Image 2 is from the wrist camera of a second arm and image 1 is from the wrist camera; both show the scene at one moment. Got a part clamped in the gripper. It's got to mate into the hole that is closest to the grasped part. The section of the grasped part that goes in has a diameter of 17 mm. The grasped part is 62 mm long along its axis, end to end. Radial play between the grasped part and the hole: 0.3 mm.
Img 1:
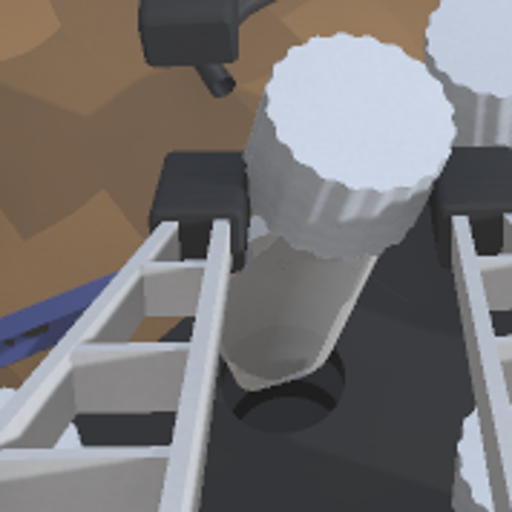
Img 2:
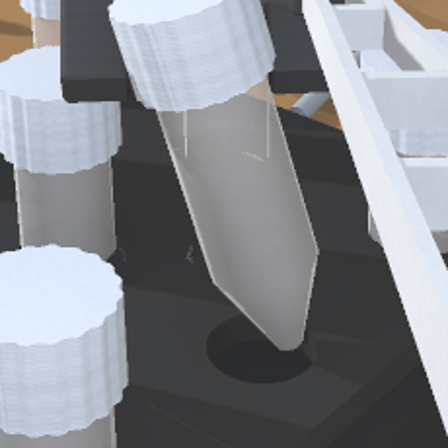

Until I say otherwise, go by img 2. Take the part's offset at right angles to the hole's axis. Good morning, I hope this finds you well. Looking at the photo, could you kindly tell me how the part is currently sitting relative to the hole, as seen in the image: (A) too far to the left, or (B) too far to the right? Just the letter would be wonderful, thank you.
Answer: B
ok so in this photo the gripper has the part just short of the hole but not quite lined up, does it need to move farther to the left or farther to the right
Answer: farther to the left
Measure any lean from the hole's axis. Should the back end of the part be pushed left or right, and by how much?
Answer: Right, 15°
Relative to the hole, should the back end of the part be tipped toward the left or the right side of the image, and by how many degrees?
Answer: Toward the right side, 15 degrees
